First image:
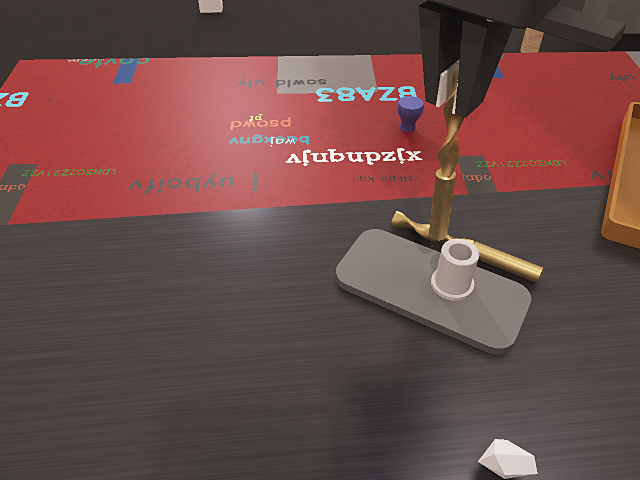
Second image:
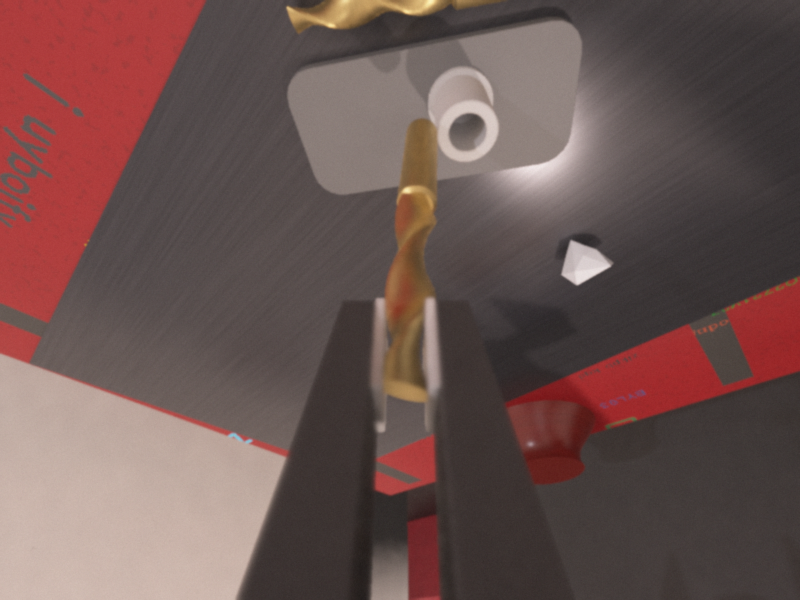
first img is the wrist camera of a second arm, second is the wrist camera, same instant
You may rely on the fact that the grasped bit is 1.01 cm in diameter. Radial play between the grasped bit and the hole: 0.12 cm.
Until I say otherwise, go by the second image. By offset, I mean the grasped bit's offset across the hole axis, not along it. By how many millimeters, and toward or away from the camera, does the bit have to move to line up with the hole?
4.4 mm away from the camera.
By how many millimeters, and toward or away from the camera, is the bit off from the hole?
4.4 mm toward the camera.
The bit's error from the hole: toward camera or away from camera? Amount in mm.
Toward camera, 4.4 mm.
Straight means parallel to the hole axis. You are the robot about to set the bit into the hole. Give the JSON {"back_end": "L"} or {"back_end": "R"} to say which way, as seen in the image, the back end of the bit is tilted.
{"back_end": "L"}
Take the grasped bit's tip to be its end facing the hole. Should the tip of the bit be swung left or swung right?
It should be swung left.
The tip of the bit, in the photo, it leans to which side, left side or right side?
right
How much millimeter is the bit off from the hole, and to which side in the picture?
14.7 mm to the left
